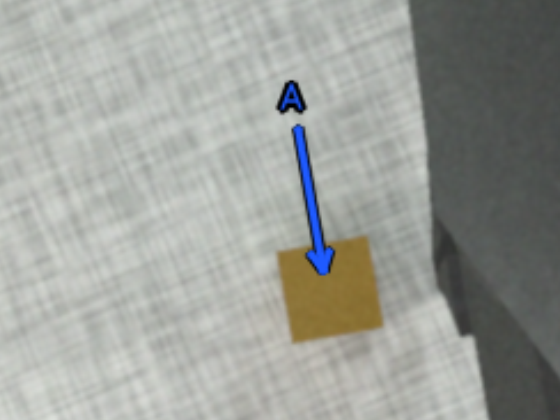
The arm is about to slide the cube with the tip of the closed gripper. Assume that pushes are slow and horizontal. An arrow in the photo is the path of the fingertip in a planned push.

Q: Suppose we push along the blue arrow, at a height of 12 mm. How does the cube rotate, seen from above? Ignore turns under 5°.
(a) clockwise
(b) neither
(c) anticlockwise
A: b
